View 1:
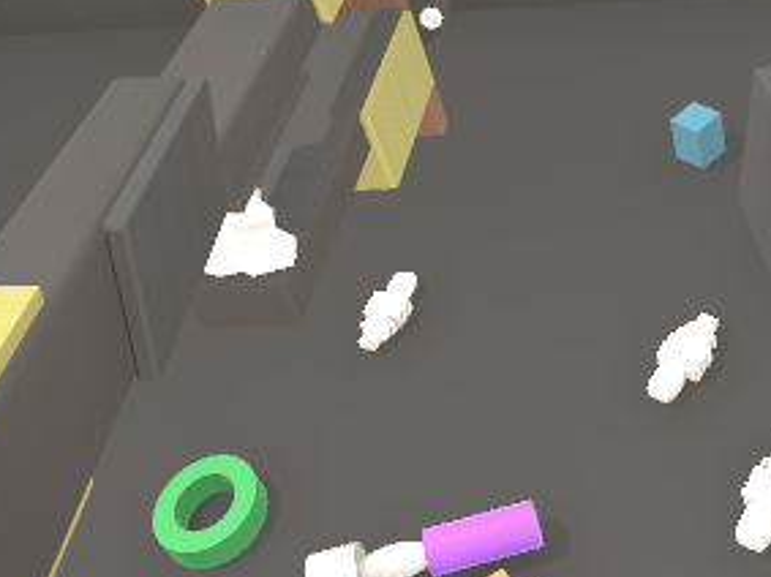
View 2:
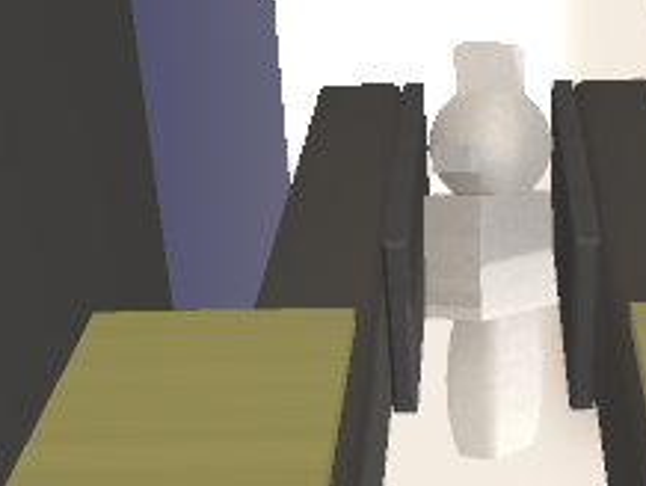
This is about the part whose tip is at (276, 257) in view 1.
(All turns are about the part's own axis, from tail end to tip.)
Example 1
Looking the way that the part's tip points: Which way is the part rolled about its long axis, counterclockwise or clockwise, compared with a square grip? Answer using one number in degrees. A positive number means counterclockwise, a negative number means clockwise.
31

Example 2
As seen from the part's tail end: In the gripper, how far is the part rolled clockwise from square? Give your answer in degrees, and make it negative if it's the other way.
-31

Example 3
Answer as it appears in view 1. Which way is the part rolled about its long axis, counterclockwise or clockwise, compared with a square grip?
Clockwise

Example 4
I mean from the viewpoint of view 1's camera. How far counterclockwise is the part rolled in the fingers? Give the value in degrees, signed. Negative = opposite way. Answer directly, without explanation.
-31
